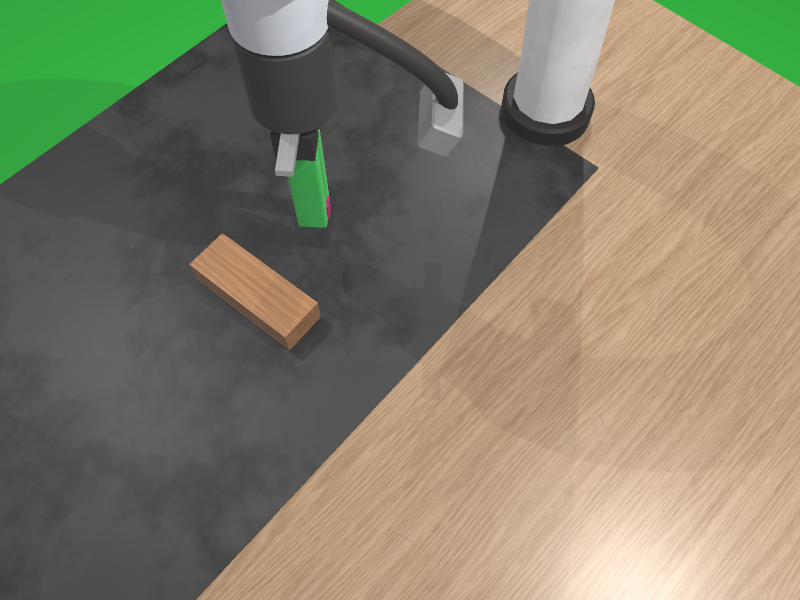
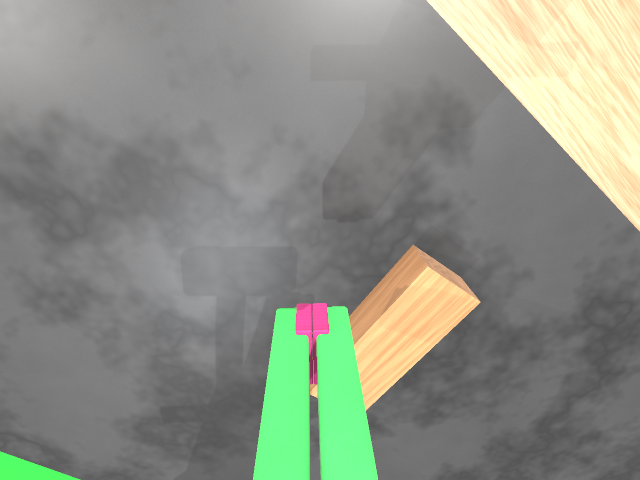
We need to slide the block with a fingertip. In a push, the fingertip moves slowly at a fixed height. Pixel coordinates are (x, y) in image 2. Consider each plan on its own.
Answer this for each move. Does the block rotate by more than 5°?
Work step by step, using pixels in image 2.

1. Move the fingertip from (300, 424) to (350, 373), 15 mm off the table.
Center of mass: (384, 335)
The line of the push goes through the center of mass.
That leaves almost no lever to turn it.
Answer: No

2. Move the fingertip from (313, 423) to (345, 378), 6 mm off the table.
Center of mass: (384, 335)
The line of the push goes through the center of mass.
That leaves almost no lever to turn it.
Answer: No

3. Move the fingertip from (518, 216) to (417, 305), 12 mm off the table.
Center of mass: (384, 335)
The line of the push goes through the center of mass.
That leaves almost no lever to turn it.
Answer: No
